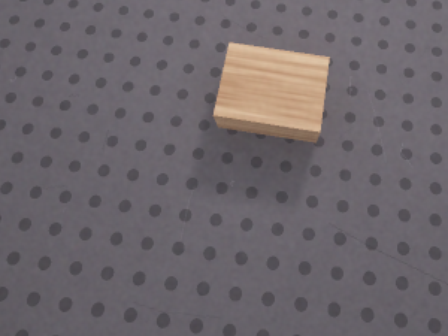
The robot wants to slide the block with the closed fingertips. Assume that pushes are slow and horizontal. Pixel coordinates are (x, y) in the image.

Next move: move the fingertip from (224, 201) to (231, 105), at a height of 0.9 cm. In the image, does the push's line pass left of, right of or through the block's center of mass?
Left of it

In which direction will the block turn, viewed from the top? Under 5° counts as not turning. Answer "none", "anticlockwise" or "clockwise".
clockwise
